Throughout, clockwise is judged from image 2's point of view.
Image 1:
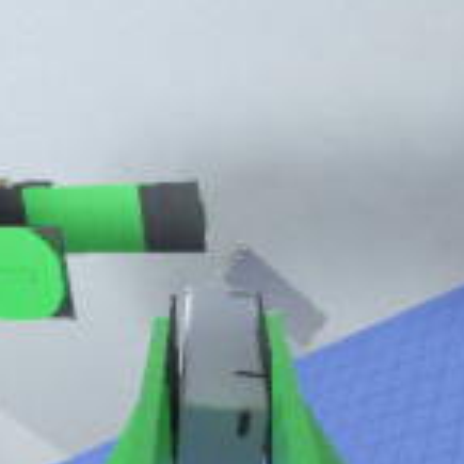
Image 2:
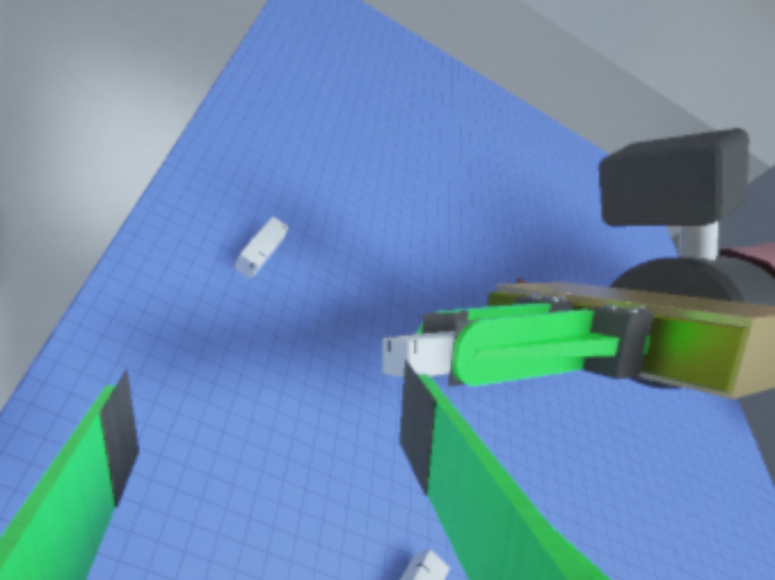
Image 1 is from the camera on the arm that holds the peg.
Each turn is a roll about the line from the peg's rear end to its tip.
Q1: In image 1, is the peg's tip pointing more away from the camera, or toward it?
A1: Away
